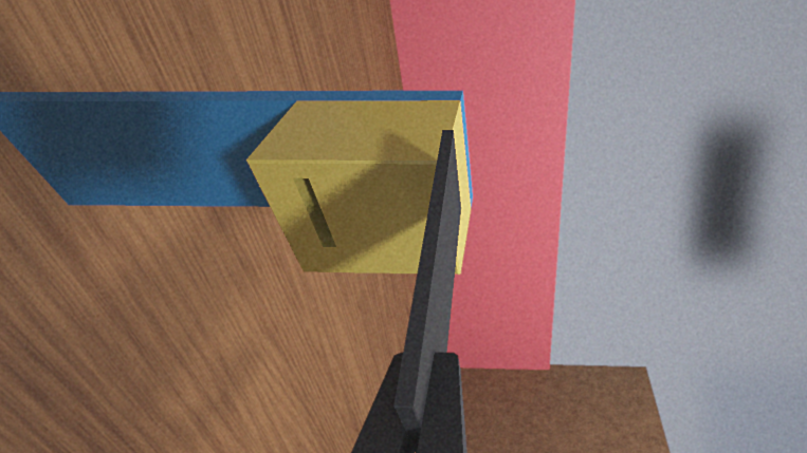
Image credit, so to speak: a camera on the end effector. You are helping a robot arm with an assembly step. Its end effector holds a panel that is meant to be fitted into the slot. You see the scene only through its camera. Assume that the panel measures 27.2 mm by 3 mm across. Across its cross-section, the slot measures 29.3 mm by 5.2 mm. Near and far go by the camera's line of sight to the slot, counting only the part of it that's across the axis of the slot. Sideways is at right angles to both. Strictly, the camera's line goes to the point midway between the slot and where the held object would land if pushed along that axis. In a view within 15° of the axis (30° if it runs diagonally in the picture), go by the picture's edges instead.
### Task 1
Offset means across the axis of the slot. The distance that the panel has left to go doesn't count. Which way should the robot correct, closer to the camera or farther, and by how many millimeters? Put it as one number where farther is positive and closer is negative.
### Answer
+43.3 mm

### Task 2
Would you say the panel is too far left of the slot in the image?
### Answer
No

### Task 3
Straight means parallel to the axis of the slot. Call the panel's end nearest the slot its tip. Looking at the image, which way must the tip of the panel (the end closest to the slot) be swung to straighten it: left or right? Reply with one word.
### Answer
right

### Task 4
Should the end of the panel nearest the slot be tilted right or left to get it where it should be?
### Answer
right

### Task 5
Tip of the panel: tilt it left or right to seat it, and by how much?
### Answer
Right by 4°

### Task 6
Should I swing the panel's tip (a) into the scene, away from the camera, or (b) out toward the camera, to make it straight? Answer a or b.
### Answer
a
